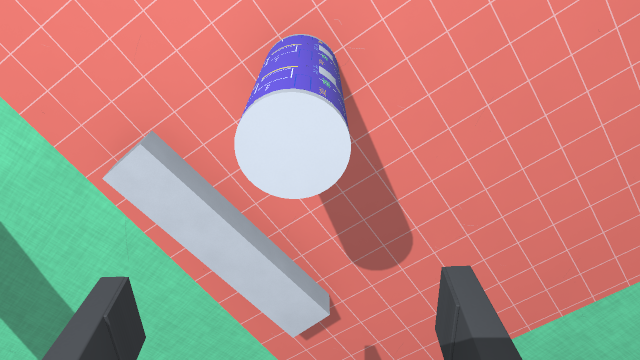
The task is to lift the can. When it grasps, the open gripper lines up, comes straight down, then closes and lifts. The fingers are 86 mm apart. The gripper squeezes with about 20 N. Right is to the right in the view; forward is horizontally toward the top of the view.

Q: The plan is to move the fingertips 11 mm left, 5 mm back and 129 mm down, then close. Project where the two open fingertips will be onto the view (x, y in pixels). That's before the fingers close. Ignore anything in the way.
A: [200, 144] and [360, 139]

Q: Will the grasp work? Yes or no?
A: Yes

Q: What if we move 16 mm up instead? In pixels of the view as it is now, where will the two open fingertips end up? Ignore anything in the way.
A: [117, 350] and [451, 340]

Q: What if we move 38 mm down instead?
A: [174, 233] and [413, 225]

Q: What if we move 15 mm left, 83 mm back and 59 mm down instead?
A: [180, 351] and [358, 346]

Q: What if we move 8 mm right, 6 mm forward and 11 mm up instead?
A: [149, 320] and [479, 310]

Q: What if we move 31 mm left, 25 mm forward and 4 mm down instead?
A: [10, 227] and [328, 217]

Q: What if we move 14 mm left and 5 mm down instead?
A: [96, 296] and [386, 287]

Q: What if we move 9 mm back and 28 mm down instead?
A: [170, 270] and [415, 262]
